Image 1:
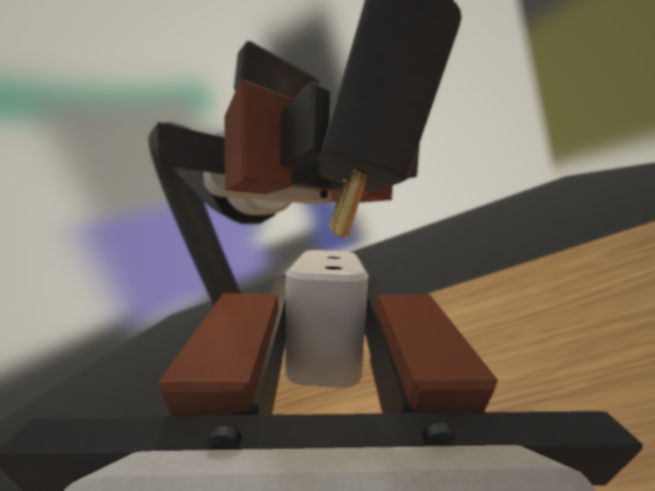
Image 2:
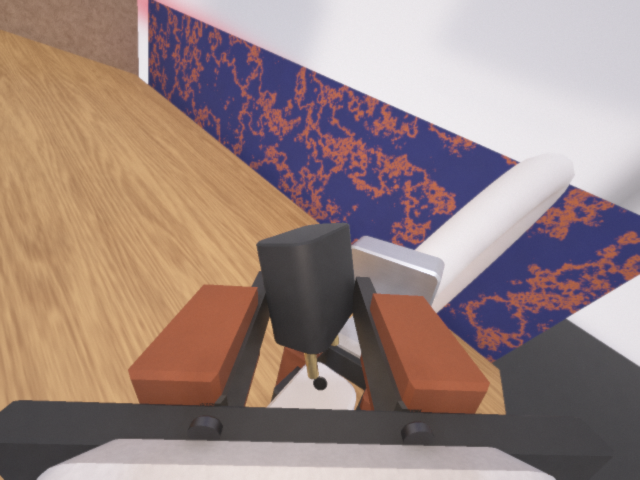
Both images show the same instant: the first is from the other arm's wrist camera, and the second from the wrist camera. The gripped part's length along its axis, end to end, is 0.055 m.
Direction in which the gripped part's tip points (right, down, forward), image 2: [0.13, 0.97, 0.20]
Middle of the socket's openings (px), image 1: (333, 262)
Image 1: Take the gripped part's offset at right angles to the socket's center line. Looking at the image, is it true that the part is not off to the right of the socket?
No
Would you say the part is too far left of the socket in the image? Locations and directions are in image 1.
No
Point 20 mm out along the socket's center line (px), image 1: (335, 209)
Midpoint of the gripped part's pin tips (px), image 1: (336, 233)
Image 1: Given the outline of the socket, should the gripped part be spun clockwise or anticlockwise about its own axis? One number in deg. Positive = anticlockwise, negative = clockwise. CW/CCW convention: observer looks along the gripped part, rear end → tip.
-6
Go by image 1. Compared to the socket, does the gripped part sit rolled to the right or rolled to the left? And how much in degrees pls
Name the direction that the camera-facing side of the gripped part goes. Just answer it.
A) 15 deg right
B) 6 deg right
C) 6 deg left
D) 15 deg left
B
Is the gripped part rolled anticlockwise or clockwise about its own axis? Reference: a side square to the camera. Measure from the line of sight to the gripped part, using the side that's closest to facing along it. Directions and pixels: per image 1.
Anticlockwise
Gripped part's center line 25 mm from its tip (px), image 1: (360, 154)
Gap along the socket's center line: 11.9 mm
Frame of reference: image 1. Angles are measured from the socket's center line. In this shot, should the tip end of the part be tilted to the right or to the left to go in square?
It should be tilted to the right.
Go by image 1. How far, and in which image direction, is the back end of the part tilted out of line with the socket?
15° to the right
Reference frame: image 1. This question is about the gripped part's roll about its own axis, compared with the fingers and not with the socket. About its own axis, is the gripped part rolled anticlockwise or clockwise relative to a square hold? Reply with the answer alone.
Clockwise
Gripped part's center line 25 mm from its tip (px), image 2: (317, 304)
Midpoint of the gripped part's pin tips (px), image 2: (325, 358)
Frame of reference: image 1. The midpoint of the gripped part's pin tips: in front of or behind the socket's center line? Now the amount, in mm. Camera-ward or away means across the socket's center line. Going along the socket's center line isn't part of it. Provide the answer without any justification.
12.0 mm in front
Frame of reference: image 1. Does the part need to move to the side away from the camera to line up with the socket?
Yes
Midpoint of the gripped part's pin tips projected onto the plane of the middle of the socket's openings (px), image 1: (335, 269)
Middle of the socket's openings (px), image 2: (306, 401)
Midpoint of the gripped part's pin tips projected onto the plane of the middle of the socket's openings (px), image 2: (322, 377)
